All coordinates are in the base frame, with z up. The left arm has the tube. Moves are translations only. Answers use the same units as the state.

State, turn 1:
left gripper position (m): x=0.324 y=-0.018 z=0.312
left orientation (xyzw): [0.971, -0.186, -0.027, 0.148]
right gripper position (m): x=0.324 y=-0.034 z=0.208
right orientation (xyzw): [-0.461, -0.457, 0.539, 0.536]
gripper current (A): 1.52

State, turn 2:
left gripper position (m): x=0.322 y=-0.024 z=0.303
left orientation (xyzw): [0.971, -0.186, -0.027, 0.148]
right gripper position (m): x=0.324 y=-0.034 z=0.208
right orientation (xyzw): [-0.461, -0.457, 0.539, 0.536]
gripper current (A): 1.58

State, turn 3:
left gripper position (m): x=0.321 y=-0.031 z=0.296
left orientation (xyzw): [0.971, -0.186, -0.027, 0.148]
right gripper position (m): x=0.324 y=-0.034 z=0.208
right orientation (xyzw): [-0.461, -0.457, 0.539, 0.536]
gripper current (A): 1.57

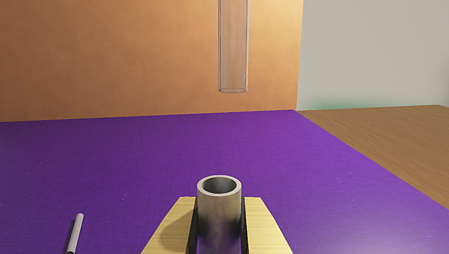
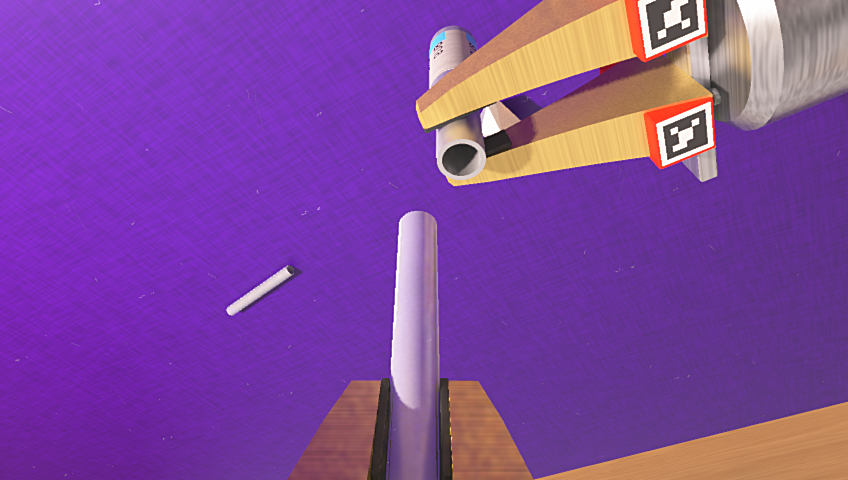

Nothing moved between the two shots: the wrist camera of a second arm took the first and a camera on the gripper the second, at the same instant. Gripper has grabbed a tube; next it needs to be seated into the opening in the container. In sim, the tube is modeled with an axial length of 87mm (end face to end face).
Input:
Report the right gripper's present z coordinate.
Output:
0.208 m
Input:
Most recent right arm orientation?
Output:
[-0.461, -0.457, 0.539, 0.536]
